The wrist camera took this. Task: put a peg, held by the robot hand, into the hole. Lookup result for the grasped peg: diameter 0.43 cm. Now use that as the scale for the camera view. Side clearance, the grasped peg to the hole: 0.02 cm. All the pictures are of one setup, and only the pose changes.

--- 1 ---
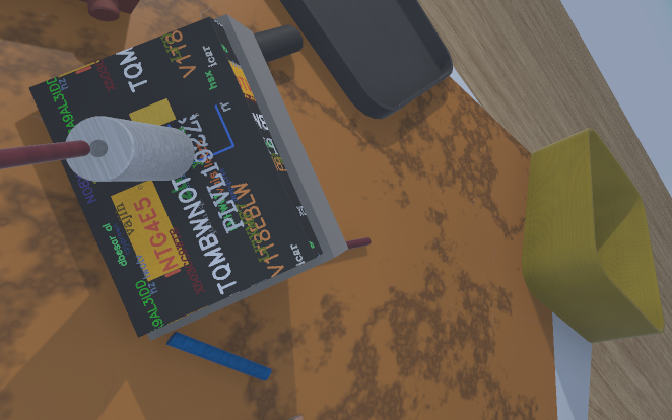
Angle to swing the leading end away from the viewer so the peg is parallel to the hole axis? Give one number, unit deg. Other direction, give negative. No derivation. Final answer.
-1
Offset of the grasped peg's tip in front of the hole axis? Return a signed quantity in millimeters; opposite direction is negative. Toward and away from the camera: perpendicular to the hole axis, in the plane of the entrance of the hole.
-1
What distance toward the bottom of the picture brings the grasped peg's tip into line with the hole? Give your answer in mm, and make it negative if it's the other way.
0
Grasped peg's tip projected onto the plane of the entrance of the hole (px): (92, 149)
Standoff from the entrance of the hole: 3 mm

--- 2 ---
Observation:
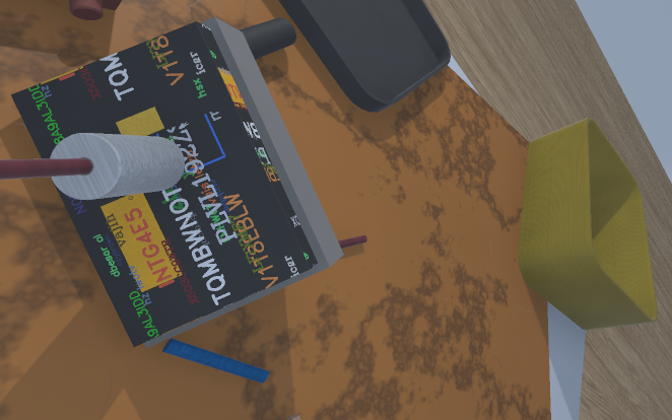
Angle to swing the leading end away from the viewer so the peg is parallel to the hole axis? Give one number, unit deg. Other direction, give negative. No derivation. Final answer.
0
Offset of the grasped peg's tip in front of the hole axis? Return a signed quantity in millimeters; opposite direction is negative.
0
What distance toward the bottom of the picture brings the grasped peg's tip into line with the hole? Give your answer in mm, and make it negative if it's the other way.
0
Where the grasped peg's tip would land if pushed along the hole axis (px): (83, 166)
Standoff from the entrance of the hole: 0 mm
